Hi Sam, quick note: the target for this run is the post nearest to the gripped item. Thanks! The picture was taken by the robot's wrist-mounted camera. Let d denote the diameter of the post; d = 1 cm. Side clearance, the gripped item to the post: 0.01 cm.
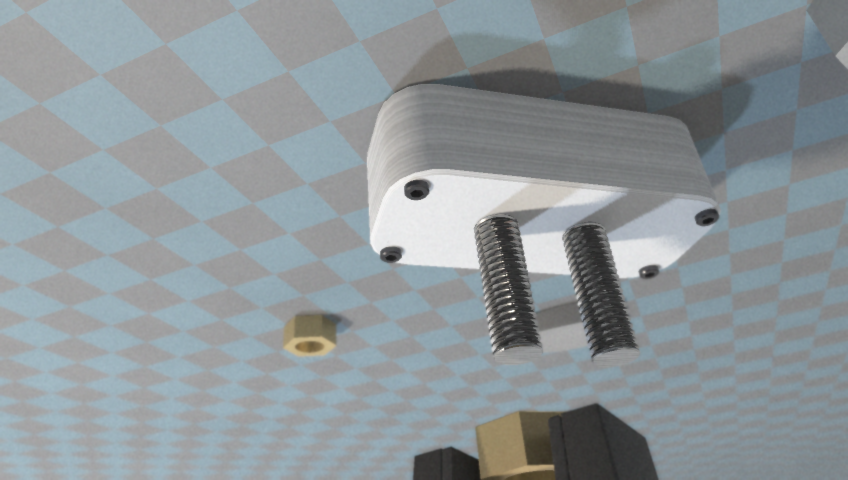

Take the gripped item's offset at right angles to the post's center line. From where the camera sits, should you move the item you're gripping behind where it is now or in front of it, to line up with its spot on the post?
Behind

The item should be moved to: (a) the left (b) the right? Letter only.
b

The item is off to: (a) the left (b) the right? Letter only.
a
